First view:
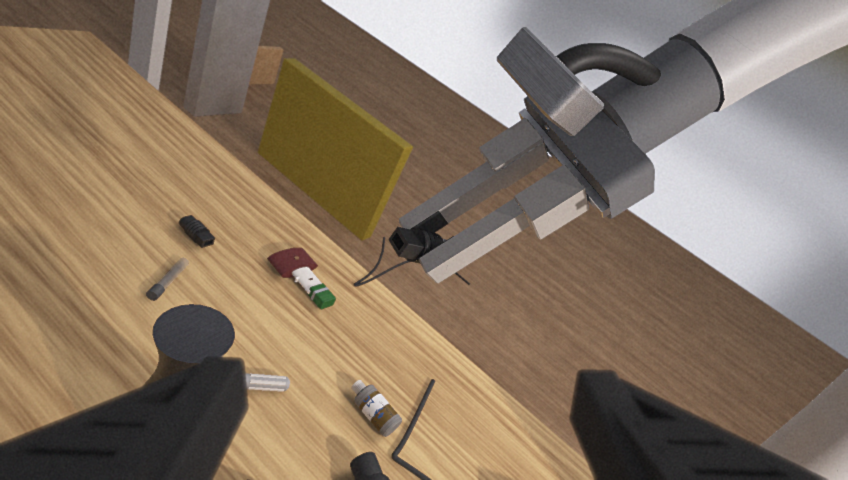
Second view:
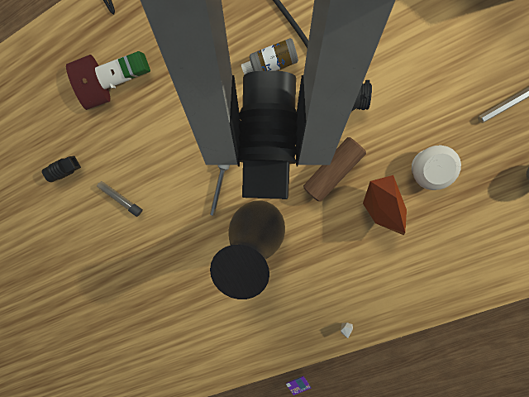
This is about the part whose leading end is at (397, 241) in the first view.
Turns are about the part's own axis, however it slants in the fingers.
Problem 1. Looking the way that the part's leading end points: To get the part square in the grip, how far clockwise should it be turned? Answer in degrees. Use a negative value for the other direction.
-6

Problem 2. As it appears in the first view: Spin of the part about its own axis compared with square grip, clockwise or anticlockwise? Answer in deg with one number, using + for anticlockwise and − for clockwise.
6

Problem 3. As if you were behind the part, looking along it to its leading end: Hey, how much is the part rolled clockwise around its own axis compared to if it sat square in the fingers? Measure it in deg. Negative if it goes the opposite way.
6
